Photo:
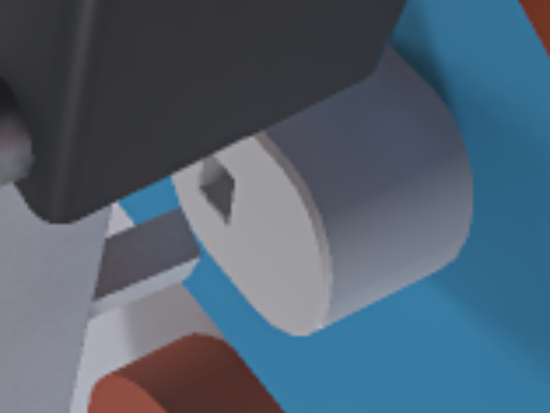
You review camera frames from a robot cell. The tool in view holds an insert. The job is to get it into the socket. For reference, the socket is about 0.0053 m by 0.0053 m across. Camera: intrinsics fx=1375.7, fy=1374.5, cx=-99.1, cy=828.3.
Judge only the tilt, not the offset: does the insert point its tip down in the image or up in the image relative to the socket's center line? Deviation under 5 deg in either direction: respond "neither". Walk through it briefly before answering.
Tip at (185, 242)
10 mm back along its center line: (83, 285)
If it were straight, that would be at (87, 291)
The difference has a component of 6.7 px up in the image
At about 11.83 px/mm, that's 6.7 / 11.83 = 0.6 mm
Its back end leans asin(0.6 / 10) = 3° that way, so its tip points down in the image
Answer: neither

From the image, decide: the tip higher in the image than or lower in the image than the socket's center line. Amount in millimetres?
Lower, 3.4 mm

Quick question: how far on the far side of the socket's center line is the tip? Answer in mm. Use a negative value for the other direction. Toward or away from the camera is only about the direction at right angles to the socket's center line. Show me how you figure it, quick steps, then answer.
Tip at (185, 242), socket at (215, 185)
Gap along the axis ≈ 10.1 mm
Pushed straight in, it lands at (283, 194)
Its miss has a component of 61.3 px toward the camera
Scale that way ≈ 5.3 px/mm
Offset = 61.3 / 5.3 = 11.6 mm
Answer: -11.6
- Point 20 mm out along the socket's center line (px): (34, 274)
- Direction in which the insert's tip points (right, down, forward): [0.91, -0.40, 0.05]
